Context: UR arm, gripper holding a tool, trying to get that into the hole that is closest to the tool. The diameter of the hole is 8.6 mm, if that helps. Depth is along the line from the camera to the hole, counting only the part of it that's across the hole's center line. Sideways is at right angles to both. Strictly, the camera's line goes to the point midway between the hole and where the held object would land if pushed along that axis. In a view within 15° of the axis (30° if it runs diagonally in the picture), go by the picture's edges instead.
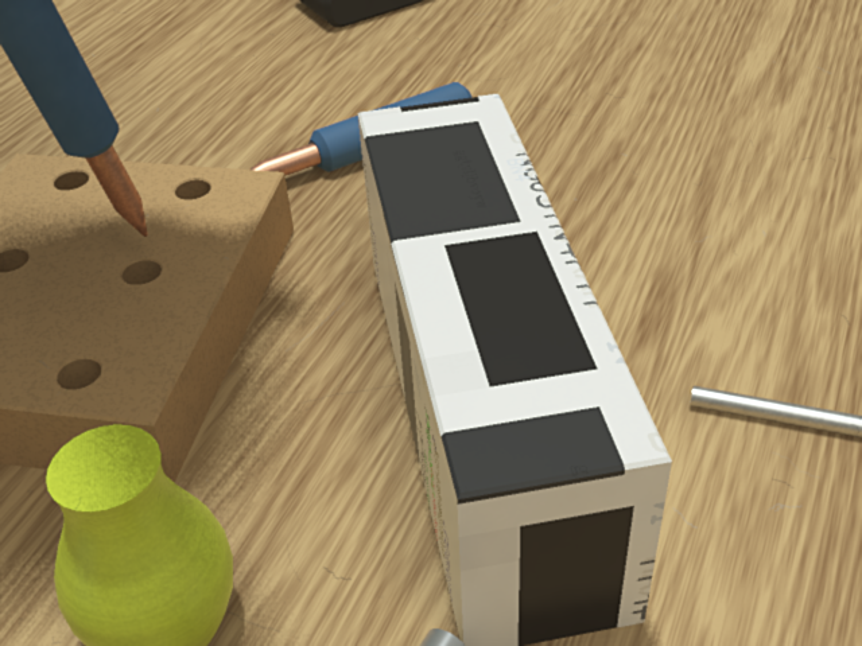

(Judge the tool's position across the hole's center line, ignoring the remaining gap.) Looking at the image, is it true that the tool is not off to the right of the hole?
No
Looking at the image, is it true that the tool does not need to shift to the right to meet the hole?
Yes
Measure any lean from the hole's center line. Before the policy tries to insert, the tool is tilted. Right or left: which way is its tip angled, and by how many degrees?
Right, 11 degrees
